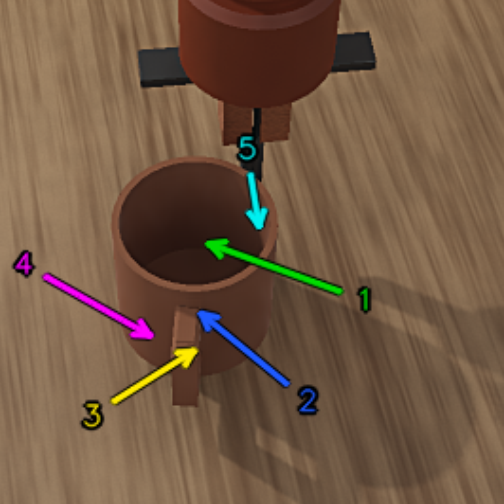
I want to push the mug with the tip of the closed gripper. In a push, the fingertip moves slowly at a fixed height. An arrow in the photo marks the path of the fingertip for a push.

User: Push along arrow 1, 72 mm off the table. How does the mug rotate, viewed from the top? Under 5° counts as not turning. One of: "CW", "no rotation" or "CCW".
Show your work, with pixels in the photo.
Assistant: The push goes from (339, 291) to (208, 243).
In the photo, it goes mostly left.
The center of mass is at (194, 284). Projected to the push's height, it's at (193, 239).
The push's line passes through the center of mass.
Pushing left, through the center of mass, slides it with almost no turn.
Answer: no rotation
